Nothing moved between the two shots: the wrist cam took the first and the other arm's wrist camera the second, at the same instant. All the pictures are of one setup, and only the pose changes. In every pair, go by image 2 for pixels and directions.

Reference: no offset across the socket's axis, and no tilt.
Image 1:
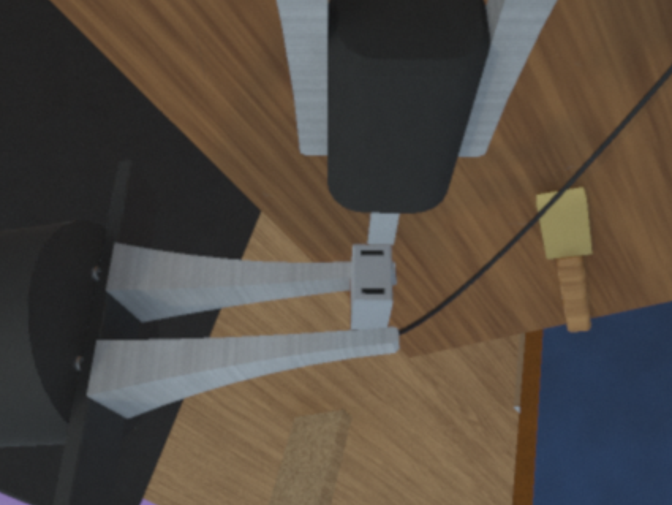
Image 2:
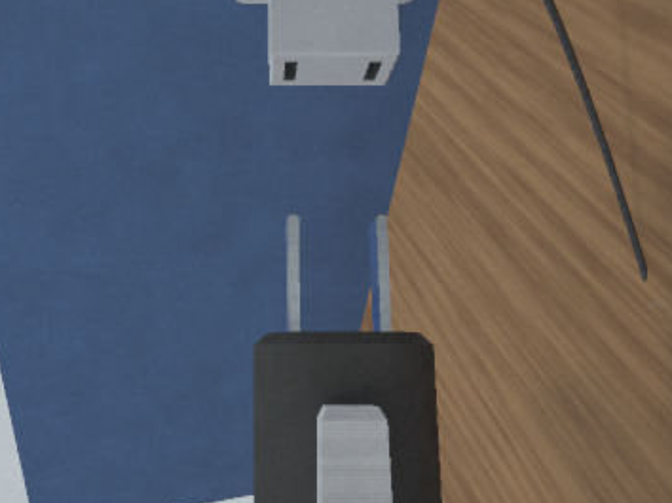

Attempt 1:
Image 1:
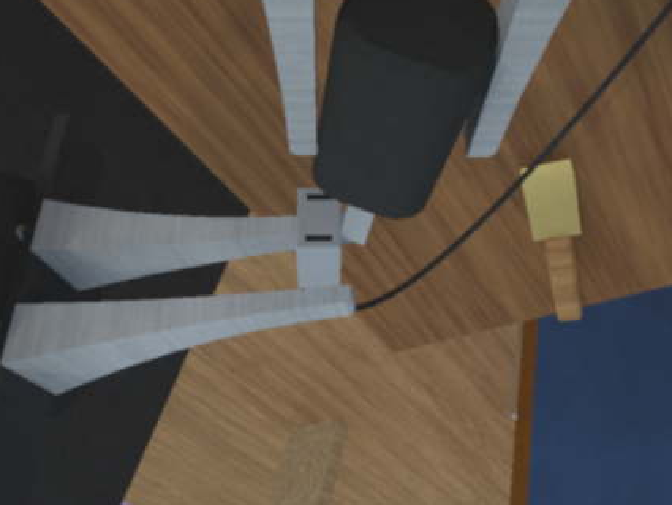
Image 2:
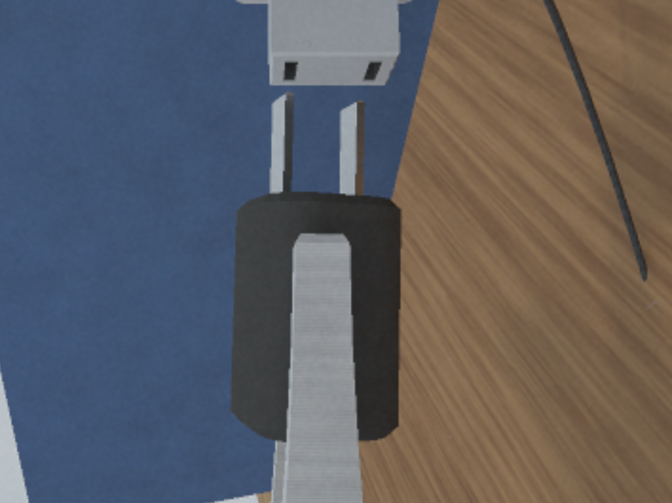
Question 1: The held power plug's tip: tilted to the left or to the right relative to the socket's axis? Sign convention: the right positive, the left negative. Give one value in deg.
3

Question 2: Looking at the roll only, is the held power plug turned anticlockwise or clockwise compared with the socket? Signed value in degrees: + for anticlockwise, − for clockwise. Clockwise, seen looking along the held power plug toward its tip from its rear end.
-17

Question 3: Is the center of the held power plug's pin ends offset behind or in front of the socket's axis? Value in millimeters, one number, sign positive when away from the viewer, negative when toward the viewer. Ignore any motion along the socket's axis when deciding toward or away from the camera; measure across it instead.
10.0

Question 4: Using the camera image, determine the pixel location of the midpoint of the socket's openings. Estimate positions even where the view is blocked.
(331, 71)

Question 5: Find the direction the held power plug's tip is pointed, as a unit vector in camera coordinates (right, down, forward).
[0.03, -1.00, 0.07]

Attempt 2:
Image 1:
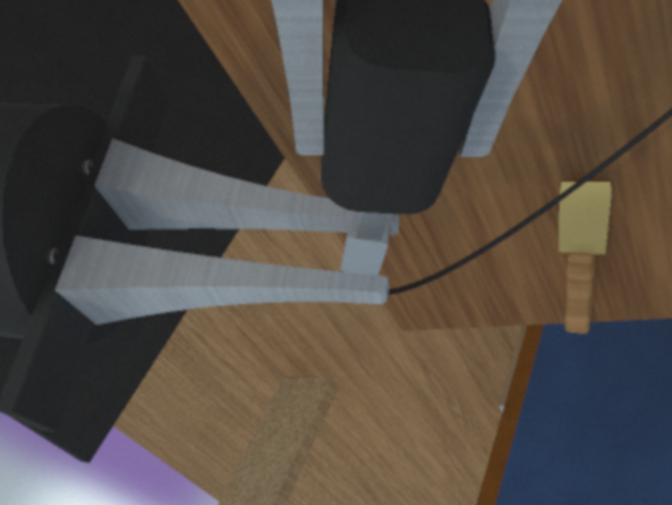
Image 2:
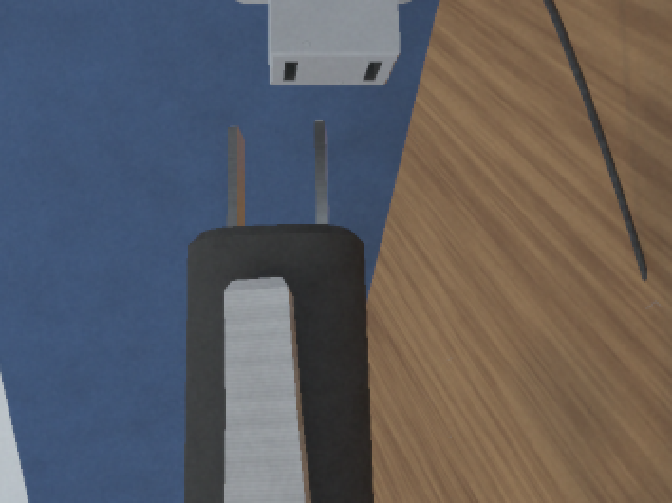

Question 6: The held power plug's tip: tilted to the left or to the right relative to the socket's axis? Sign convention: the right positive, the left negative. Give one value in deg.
0

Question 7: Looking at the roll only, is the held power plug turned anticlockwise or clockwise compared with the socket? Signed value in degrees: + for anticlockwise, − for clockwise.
9

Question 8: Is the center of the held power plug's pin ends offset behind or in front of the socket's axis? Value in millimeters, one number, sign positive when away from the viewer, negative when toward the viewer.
-2.1

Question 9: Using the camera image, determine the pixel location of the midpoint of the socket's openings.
(331, 71)

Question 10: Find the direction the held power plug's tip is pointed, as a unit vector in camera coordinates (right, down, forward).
[0.00, -0.98, 0.20]

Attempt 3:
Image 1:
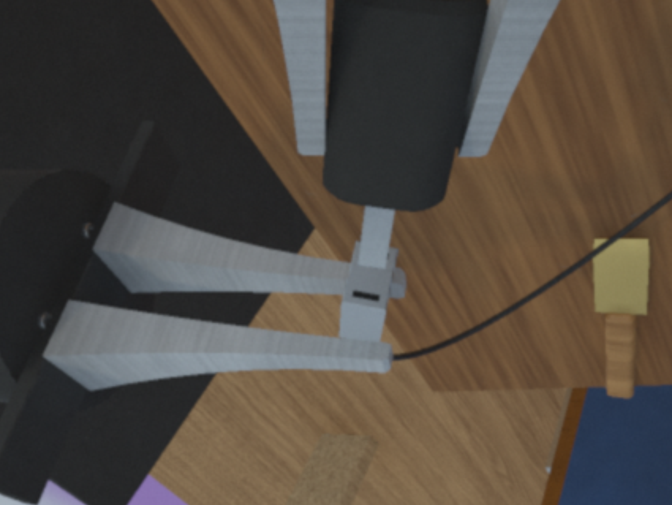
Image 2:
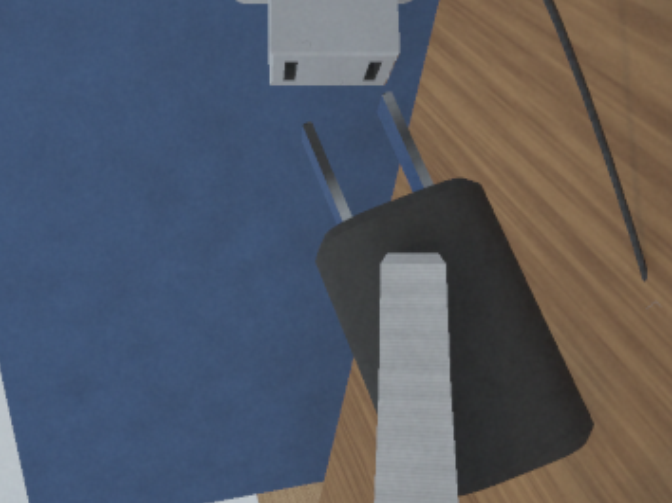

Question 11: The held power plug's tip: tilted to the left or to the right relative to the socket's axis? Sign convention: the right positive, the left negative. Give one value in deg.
-21

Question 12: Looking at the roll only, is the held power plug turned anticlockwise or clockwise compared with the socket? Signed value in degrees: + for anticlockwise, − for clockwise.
2

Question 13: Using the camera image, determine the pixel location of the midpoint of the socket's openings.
(331, 71)

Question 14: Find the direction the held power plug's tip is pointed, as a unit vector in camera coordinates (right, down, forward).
[-0.36, -0.91, 0.20]
